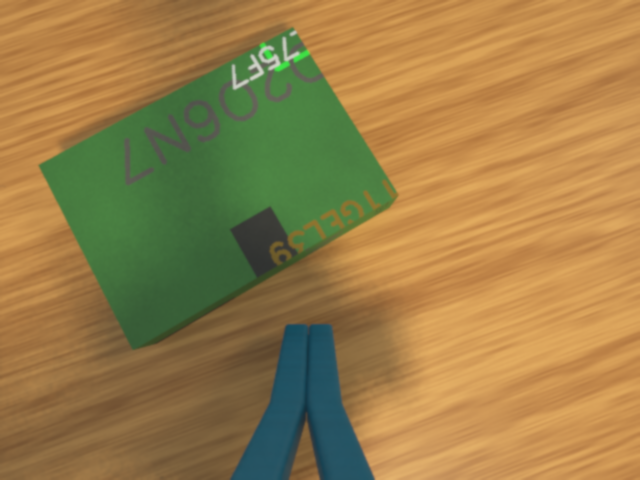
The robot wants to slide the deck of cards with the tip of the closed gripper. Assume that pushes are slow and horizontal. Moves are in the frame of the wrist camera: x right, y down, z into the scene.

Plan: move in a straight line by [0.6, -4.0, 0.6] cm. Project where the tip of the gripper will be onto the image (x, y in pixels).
[326, 210]

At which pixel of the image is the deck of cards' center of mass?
[224, 187]

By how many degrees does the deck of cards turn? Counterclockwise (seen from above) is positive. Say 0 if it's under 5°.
17
